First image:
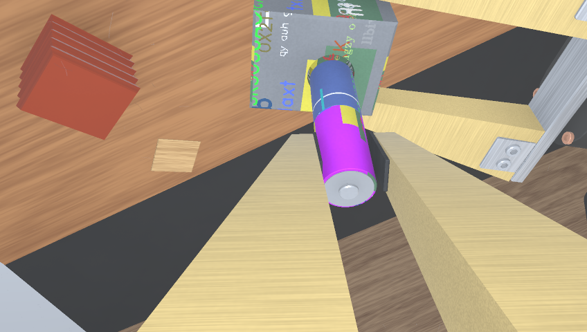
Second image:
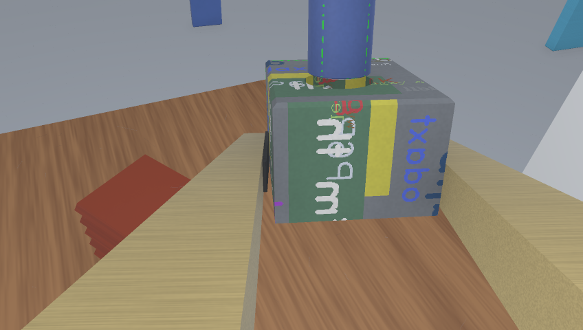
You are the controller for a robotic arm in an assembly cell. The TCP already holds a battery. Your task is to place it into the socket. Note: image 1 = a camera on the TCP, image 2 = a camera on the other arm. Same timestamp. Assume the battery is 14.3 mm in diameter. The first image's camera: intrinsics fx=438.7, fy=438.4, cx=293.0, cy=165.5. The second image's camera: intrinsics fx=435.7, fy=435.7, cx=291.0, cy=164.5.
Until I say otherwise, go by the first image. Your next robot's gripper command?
It's lined up and straight, so slide it straight in.
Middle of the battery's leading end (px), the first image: [331, 78]
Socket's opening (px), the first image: [330, 75]
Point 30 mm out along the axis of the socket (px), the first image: [339, 133]
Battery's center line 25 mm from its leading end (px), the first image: [338, 126]
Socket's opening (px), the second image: [338, 80]
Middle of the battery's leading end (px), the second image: [338, 73]
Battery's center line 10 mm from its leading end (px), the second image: [340, 27]
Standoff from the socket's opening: 1.7 mm
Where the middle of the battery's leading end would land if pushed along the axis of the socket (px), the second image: [338, 80]
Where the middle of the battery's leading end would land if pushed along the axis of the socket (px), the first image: [330, 75]
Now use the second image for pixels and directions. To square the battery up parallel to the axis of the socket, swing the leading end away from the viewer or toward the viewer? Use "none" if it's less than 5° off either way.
none
